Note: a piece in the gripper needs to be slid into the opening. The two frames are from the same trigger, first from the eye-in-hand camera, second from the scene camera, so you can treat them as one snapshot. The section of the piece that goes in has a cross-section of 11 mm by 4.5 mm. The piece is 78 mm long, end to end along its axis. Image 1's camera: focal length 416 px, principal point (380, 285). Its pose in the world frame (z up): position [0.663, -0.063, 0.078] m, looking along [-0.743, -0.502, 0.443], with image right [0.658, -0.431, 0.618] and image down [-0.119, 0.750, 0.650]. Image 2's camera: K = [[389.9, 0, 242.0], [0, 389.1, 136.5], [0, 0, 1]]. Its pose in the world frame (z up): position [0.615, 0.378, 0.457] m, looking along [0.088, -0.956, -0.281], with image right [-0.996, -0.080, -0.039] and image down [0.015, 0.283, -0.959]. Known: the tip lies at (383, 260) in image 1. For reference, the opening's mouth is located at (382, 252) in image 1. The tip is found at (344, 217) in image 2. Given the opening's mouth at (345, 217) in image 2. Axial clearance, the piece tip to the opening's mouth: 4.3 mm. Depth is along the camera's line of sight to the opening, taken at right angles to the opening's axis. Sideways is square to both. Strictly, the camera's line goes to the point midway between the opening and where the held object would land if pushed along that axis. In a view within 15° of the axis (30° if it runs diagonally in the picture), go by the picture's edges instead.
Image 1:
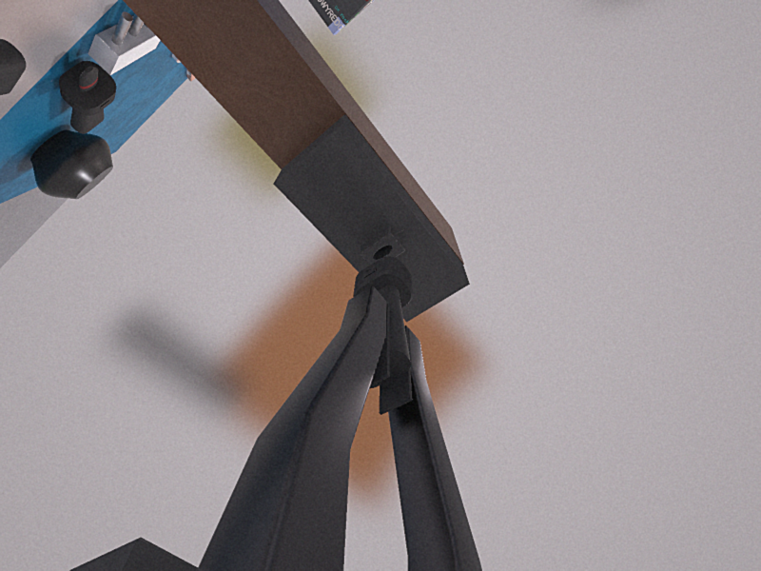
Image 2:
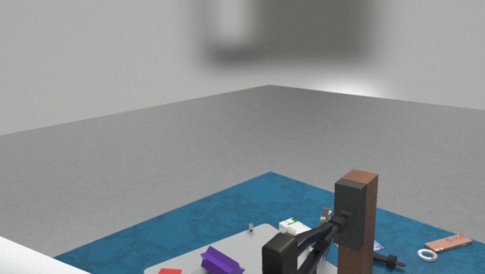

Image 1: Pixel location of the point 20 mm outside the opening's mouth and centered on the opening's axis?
(383, 273)
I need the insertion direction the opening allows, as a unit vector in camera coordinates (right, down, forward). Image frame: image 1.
[-0.01, -0.56, 0.83]
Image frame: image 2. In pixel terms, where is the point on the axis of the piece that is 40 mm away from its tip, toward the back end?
(332, 228)
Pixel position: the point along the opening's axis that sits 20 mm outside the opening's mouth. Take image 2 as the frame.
(339, 222)
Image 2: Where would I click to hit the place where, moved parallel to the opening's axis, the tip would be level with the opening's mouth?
(345, 215)
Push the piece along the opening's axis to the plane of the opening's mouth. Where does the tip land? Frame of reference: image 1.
(383, 256)
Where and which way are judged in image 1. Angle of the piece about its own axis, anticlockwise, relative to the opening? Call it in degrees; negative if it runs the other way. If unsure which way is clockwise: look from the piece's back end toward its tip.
-3
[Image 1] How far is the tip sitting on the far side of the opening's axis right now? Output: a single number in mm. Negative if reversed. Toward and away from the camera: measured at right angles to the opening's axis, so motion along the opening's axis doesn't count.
2
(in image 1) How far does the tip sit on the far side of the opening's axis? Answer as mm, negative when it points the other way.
2
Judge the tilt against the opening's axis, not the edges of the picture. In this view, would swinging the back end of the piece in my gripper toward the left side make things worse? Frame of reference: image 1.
Yes
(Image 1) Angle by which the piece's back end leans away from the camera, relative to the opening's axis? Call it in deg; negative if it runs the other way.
-2
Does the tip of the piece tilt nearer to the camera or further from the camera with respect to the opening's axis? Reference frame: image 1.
further
